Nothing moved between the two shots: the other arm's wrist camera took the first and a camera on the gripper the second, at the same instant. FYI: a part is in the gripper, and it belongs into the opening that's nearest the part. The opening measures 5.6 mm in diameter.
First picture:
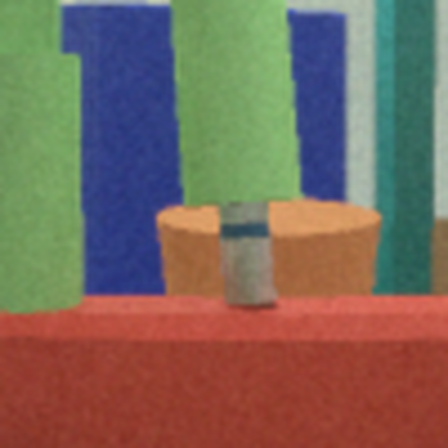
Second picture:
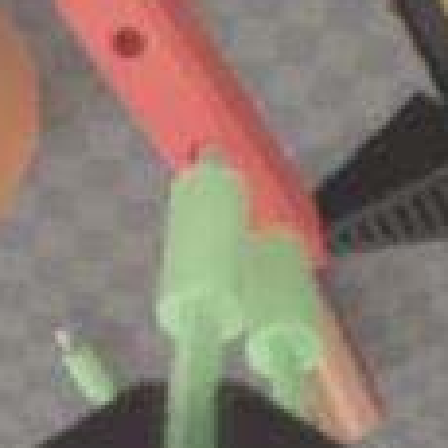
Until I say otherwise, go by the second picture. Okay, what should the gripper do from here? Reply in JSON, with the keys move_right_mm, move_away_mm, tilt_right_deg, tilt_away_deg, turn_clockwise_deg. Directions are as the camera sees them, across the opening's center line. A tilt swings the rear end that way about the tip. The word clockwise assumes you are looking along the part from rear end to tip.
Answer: {"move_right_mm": -1.1, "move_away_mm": 0.4, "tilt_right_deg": 4, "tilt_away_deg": -7, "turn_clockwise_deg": 0}
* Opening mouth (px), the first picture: (251, 305)
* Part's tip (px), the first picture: (250, 302)
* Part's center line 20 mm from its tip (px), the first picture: (236, 113)
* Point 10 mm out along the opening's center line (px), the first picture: (251, 211)
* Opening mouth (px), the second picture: (205, 155)
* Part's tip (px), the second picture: (212, 154)
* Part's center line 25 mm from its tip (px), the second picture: (205, 257)
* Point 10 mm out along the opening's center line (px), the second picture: (206, 187)
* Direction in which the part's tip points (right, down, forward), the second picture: [0.07, -0.59, 0.80]
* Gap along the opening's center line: 0.5 mm
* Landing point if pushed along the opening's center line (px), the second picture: (211, 153)
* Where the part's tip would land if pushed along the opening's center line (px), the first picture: (250, 307)
